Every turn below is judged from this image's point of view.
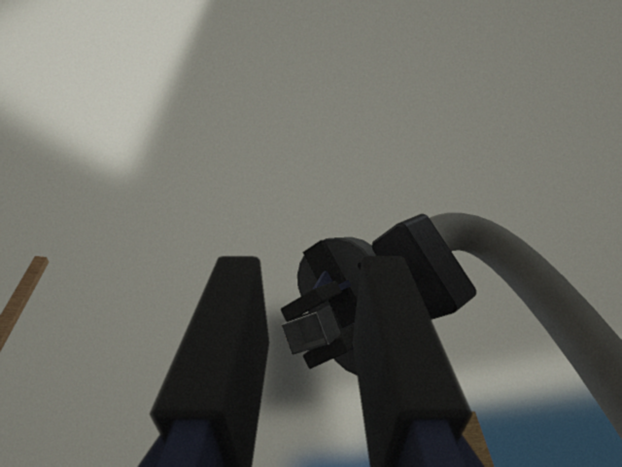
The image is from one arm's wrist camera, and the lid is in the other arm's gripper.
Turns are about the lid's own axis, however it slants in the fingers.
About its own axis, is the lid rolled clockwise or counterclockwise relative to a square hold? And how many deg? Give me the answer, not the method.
Clockwise, 7.7°
